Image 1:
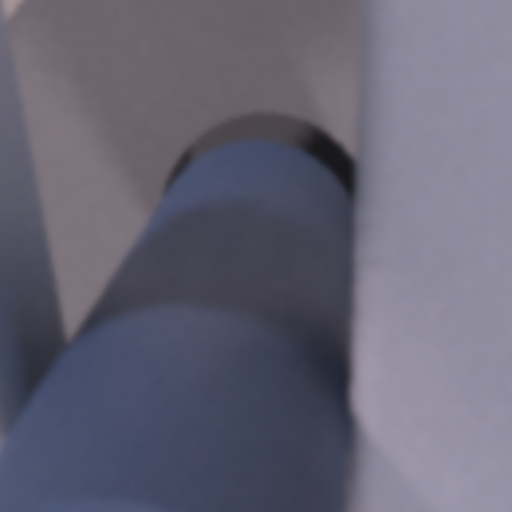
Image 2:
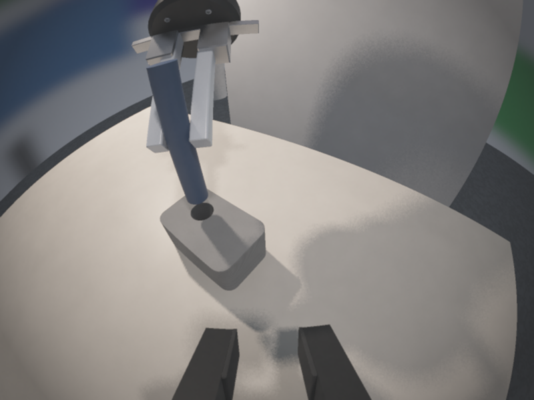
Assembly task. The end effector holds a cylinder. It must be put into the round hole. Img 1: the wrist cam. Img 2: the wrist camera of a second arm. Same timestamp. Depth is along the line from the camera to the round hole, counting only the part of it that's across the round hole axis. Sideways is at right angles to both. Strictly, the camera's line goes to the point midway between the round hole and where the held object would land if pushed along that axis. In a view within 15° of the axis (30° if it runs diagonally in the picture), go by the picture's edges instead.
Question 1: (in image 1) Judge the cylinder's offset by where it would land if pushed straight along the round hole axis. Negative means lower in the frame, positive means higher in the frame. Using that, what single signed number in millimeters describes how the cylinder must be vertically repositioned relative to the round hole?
-0.9 mm
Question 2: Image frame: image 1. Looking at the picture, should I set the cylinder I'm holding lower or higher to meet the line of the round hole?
lower
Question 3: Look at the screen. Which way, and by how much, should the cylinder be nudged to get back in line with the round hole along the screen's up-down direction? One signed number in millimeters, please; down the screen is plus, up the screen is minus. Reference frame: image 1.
+0.9 mm
